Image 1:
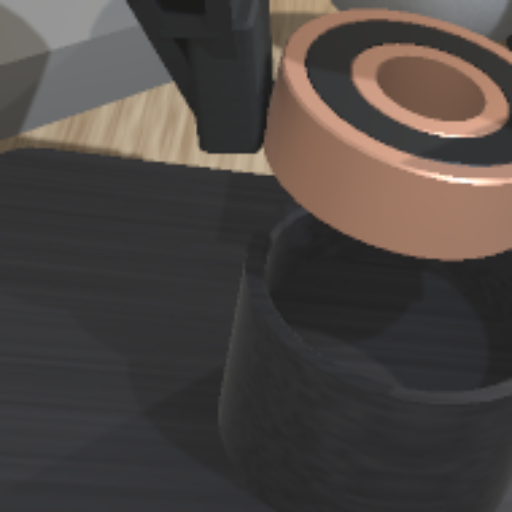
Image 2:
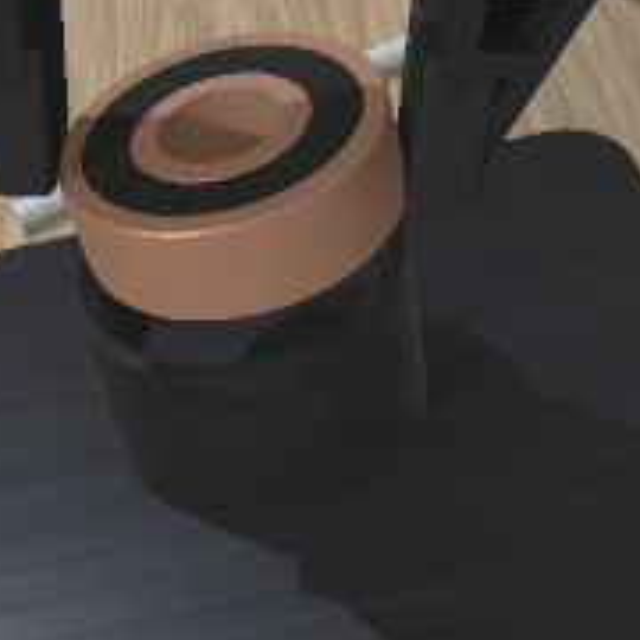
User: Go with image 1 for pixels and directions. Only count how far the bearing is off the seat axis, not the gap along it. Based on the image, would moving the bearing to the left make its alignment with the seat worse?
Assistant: Yes
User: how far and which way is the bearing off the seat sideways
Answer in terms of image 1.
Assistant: 4.1 mm left
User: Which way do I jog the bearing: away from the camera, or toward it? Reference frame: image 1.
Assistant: toward
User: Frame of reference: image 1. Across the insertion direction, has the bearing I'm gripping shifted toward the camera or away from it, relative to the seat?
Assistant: It has shifted away from the camera.
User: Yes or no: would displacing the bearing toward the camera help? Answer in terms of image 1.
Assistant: Yes
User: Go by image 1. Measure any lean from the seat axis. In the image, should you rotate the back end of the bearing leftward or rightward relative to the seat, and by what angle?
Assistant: Leftward, 3°
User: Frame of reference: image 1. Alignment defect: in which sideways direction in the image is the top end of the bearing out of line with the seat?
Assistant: Right
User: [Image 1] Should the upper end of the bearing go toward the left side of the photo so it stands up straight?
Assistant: Yes
